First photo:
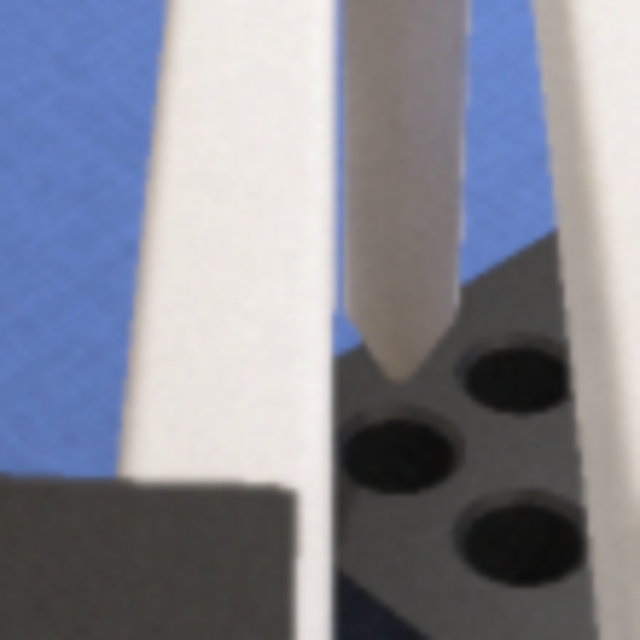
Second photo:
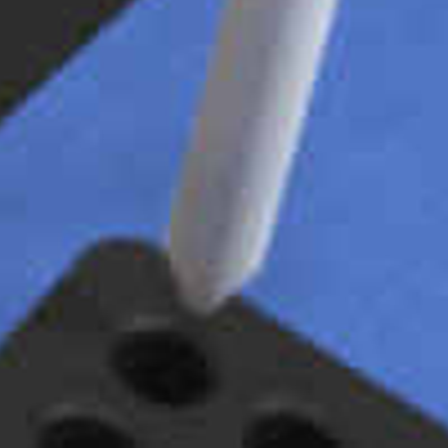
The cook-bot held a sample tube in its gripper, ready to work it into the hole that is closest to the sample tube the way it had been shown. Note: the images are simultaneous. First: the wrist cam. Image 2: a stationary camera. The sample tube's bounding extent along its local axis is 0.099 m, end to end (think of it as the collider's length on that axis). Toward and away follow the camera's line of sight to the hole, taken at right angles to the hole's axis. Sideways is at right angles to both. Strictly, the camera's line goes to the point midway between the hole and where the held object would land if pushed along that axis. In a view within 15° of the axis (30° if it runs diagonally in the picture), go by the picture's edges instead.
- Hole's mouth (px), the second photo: [165, 361]
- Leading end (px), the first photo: [399, 371]
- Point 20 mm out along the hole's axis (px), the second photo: [219, 234]
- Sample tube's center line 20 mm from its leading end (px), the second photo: [232, 177]

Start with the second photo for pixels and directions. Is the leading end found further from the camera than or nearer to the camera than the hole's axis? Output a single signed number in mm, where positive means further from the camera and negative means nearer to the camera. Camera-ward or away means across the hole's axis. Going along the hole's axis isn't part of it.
0.6
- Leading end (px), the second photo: [198, 305]
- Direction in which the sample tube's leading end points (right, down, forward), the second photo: [-0.09, 0.72, 0.69]
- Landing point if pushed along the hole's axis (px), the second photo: [174, 360]
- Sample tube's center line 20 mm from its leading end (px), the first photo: [402, 213]
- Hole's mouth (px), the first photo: [397, 448]
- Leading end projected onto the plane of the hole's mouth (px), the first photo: [398, 441]

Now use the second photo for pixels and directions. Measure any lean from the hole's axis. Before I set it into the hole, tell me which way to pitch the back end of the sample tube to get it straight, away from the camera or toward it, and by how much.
Away from the camera by 3.9°

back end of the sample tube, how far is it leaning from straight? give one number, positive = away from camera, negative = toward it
-3.9°

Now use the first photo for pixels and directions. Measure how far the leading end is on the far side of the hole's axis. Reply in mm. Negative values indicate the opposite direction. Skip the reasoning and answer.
1.0

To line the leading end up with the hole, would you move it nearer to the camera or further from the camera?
Nearer
